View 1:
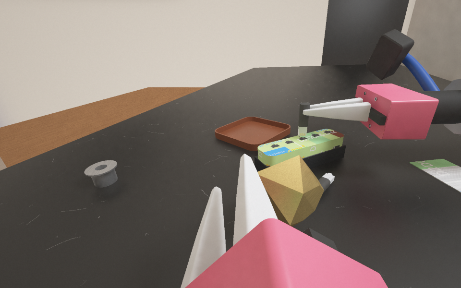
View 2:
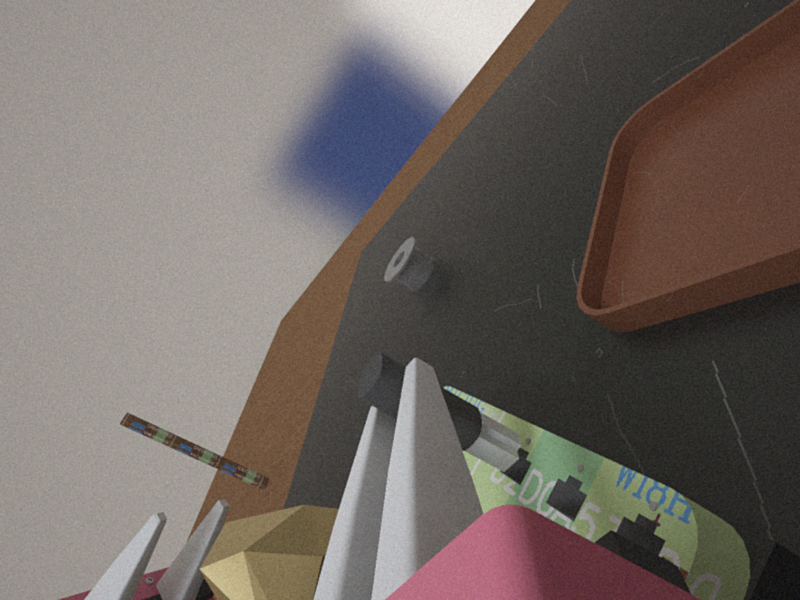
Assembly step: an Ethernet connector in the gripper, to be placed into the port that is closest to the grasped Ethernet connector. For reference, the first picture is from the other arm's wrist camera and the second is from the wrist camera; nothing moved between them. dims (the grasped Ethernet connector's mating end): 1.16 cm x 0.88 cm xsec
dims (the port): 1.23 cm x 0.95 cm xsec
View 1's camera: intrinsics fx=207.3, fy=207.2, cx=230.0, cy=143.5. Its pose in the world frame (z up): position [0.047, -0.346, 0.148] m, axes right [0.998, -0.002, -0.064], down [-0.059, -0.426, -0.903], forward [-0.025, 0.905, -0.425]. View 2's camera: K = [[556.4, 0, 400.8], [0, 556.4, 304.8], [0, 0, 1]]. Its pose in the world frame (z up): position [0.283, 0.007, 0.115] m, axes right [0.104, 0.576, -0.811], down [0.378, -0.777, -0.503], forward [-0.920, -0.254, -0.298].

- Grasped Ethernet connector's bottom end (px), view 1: (302, 134)
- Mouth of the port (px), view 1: (302, 138)
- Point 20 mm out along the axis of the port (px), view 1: (304, 126)
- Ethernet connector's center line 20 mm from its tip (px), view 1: (303, 122)
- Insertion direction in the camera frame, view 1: [0.06, 0.90, 0.43]
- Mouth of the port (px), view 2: (515, 467)
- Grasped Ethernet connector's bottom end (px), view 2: (508, 451)
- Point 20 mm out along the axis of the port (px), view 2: (463, 438)
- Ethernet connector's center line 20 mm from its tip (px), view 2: (455, 422)
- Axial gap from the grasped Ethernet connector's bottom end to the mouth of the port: 5.1 mm
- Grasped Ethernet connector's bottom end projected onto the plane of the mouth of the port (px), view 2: (521, 458)
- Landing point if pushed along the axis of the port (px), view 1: (301, 137)
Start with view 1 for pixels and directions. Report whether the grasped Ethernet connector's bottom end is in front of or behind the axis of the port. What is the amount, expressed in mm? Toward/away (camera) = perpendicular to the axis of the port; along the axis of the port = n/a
2.8 mm behind
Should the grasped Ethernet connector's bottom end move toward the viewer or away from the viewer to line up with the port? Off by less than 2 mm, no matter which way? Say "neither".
Toward
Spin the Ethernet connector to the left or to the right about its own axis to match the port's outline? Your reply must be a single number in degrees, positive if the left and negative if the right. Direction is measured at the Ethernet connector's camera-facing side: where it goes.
-32
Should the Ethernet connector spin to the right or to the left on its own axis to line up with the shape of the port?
Right
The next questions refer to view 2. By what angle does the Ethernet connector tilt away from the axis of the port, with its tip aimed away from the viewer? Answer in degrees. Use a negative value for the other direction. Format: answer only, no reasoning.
0
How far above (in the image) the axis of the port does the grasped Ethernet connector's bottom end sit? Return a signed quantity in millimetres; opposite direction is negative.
+3.2
